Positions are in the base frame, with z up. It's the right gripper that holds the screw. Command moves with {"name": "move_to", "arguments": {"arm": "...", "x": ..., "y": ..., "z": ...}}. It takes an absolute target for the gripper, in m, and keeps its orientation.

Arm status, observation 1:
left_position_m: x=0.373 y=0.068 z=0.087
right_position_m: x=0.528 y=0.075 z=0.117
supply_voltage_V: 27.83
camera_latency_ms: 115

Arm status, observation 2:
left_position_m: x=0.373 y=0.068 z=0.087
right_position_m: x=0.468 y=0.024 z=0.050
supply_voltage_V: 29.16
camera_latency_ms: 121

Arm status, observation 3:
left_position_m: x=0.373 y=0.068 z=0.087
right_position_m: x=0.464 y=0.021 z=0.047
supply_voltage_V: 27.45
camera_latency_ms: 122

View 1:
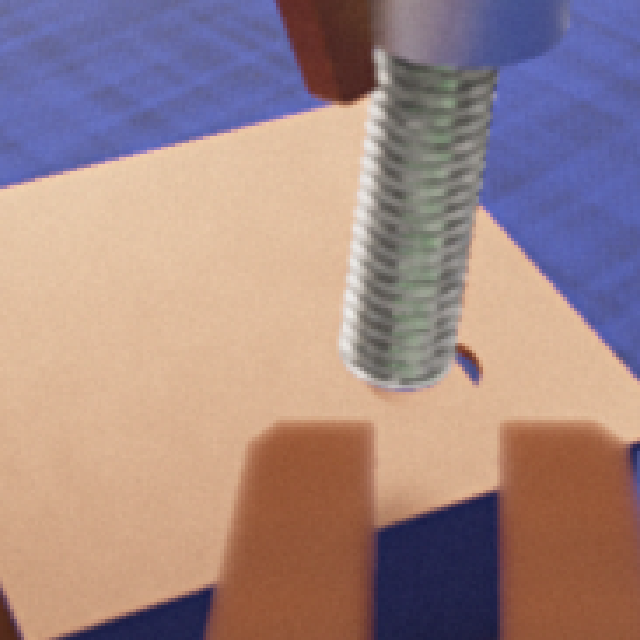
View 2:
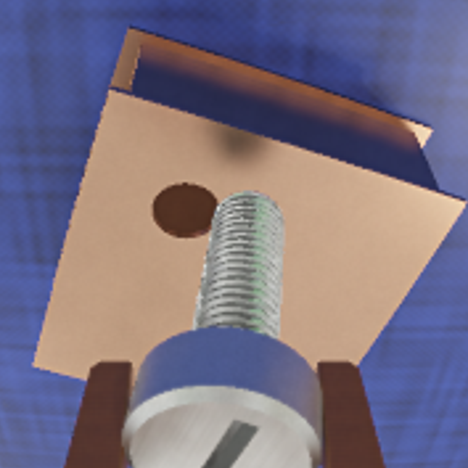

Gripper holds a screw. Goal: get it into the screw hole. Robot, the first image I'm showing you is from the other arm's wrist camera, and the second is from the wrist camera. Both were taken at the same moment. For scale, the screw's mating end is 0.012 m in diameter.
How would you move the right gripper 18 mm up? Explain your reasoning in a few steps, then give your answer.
Now at x=0.464 y=0.021 z=0.047
Move by x=0.000 y=0.000 z=0.018
x: 0.464 + 0.000 = 0.464
y: 0.021 + 0.000 = 0.021
z: 0.047 + 0.018 = 0.065
=> {"name": "move_to", "arguments": {"arm": "right", "x": 0.464, "y": 0.021, "z": 0.065}}
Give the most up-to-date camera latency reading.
122 ms
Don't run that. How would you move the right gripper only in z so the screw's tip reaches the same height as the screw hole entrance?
{"name": "move_to", "arguments": {"arm": "right", "x": 0.464, "y": 0.021, "z": 0.035}}
